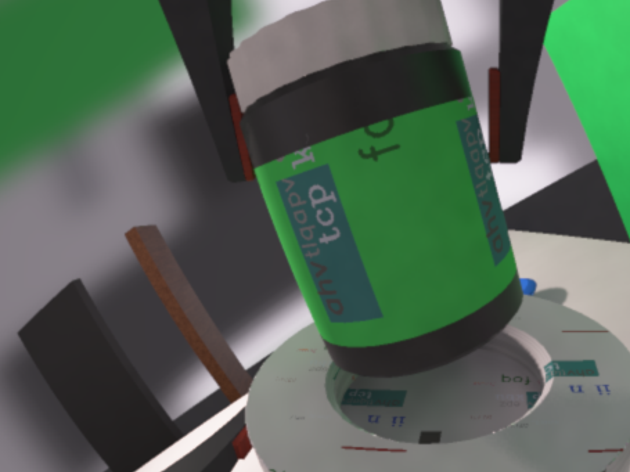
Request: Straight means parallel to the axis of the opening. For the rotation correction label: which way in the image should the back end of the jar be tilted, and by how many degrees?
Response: Right, 14°
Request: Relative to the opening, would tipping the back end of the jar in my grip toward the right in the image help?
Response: Yes
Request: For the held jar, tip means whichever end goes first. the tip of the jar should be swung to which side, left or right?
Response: left
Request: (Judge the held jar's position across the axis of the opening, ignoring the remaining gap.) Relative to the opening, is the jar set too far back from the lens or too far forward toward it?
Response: Too far back from the lens, 5.0 mm.
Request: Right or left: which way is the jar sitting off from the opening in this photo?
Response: left
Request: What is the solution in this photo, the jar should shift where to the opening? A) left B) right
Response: B
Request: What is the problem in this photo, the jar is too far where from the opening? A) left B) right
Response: A
